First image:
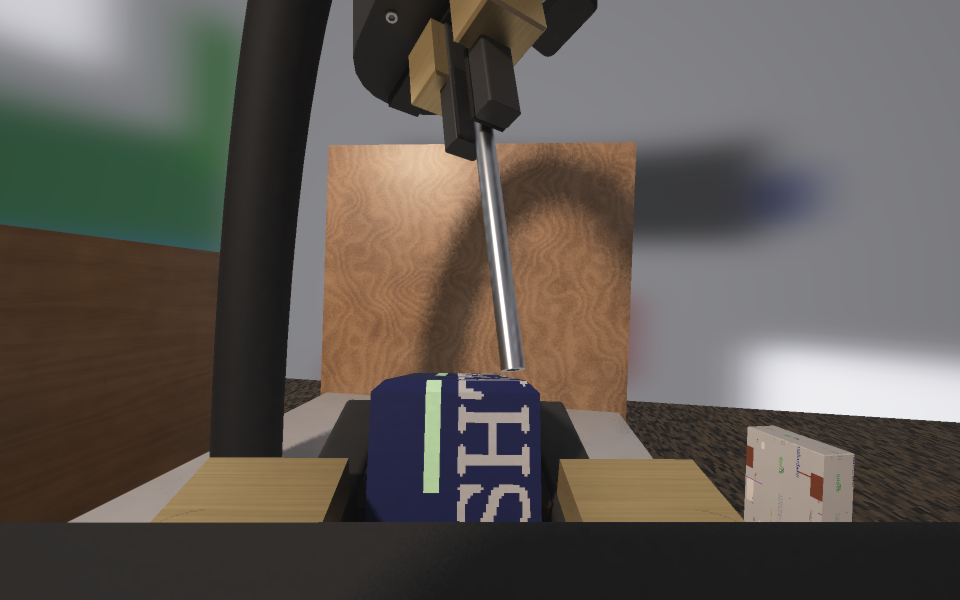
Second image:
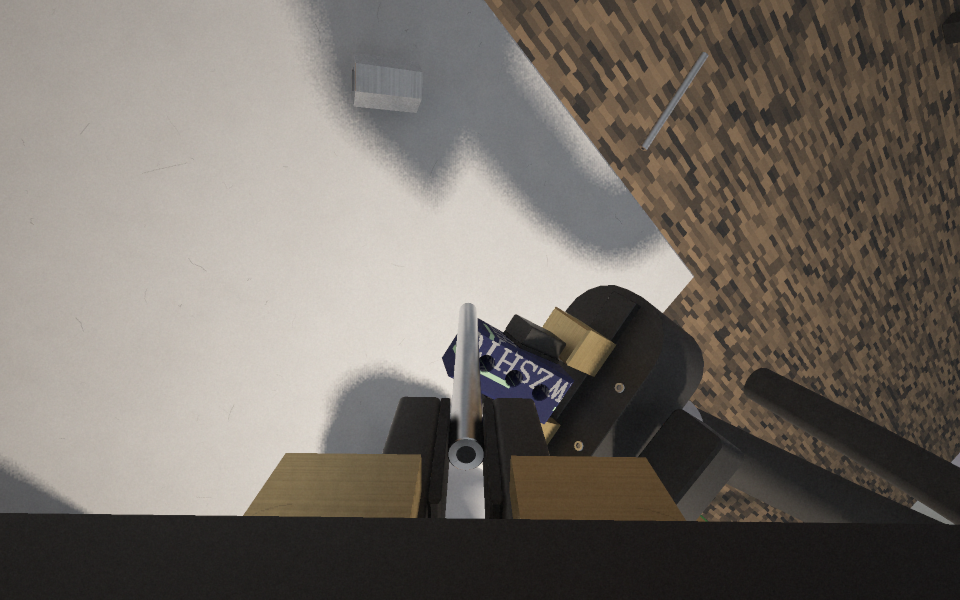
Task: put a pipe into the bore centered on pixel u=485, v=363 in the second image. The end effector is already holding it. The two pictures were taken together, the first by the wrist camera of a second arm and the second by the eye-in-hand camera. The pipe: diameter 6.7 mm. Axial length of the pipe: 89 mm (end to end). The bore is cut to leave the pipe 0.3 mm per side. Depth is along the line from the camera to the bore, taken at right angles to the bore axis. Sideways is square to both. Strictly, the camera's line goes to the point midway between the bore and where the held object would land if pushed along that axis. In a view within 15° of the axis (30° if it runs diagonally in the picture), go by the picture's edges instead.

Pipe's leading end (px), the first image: [513, 370]
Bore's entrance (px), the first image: [458, 374]
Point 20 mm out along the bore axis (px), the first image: [459, 287]
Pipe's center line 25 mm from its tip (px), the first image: [502, 283]
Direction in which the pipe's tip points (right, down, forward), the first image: [0.09, 0.94, -0.33]
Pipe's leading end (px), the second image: [468, 311]
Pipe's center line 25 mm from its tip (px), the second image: [467, 333]
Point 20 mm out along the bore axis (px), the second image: [499, 386]
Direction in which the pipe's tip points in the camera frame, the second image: [0.00, -0.25, 0.97]
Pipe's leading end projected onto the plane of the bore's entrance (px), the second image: [467, 310]
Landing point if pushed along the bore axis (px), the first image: [513, 373]

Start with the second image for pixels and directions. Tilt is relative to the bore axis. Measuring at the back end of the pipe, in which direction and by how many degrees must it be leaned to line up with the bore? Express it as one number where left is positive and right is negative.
-10°

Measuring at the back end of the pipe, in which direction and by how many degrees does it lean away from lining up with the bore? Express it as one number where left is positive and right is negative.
+10°

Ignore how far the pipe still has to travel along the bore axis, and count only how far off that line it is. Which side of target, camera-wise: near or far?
Near.

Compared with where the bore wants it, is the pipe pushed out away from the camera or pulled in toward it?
Pulled in

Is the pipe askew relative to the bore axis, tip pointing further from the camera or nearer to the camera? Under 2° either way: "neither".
Further

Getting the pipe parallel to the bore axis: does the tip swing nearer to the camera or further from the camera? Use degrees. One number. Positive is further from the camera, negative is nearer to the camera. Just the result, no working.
-6

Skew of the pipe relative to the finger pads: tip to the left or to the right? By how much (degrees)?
0°

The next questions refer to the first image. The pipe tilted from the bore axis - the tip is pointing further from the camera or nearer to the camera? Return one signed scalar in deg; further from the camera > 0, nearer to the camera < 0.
-10

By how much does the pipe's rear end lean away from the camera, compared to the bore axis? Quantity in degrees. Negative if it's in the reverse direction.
10
